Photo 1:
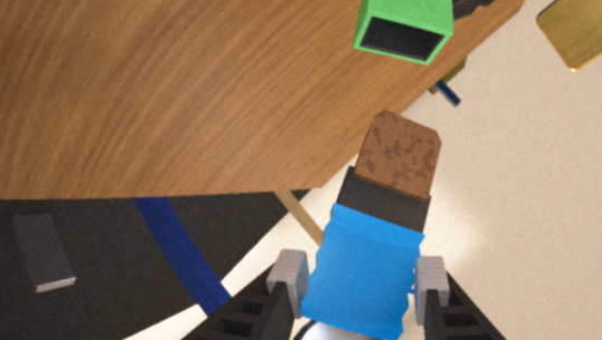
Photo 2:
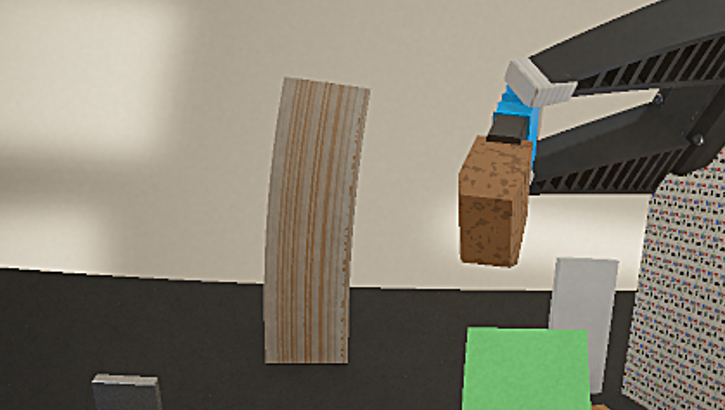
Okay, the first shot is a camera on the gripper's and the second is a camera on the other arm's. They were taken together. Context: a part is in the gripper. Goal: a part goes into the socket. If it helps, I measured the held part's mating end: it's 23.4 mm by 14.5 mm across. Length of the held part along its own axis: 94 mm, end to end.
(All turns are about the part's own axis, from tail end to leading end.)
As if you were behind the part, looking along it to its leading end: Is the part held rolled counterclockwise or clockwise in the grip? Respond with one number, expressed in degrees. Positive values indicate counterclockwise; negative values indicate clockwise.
-16

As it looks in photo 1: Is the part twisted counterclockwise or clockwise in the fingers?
Clockwise

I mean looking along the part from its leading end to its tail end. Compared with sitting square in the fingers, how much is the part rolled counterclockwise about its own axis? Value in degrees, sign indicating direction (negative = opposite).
+16

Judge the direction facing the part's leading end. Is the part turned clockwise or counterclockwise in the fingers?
Counterclockwise
